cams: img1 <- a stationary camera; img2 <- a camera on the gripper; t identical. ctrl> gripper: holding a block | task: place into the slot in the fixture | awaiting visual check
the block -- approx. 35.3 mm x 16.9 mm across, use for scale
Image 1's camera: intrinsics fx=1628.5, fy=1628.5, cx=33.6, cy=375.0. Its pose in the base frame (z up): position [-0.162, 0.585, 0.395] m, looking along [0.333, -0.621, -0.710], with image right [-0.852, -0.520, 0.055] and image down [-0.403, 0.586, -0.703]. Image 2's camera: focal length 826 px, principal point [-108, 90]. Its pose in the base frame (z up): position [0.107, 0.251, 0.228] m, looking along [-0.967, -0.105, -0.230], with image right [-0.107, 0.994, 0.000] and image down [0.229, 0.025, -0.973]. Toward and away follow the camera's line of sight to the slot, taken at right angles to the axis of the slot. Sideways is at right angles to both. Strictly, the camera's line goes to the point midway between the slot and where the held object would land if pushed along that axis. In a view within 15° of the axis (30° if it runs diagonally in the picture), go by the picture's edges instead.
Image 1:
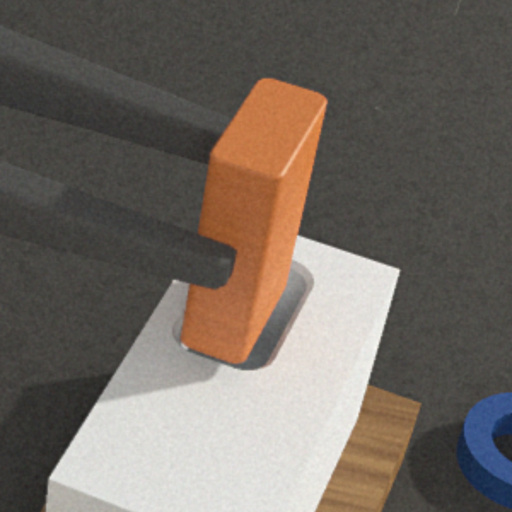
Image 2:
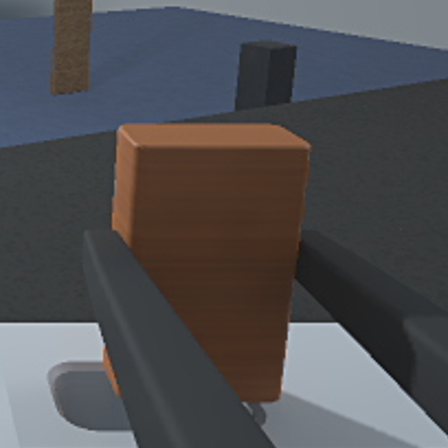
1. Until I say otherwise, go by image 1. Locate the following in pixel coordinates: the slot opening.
[244, 305]

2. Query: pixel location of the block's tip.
[233, 312]

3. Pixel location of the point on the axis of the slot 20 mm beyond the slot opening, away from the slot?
[256, 244]

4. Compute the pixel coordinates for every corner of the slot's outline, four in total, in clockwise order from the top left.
[230, 243], [314, 271], [260, 372], [171, 340]

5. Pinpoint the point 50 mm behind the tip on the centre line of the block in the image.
[265, 150]

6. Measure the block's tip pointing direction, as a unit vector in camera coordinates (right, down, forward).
[-0.06, 0.70, 0.71]

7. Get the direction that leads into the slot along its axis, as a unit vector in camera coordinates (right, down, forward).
[-0.06, 0.70, 0.71]

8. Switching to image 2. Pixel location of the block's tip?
[188, 381]

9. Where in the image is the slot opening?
[152, 393]

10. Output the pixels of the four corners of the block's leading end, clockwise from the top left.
[102, 361], [250, 361], [282, 402], [120, 402]

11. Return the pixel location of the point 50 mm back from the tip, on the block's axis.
[208, 167]

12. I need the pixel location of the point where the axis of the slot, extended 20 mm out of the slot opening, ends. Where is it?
[158, 312]

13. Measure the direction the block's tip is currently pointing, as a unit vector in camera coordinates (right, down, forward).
[0.00, 0.97, 0.23]

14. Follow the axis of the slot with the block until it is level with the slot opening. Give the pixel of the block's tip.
[187, 395]

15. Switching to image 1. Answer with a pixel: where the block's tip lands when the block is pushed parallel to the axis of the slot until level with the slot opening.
[231, 322]

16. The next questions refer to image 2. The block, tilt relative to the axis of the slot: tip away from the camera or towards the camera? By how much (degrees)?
0°

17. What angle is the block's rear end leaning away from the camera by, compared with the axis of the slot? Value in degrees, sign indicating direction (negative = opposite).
0

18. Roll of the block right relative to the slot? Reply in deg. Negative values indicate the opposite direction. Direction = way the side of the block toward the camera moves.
0

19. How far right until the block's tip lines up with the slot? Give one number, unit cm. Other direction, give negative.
-0.7
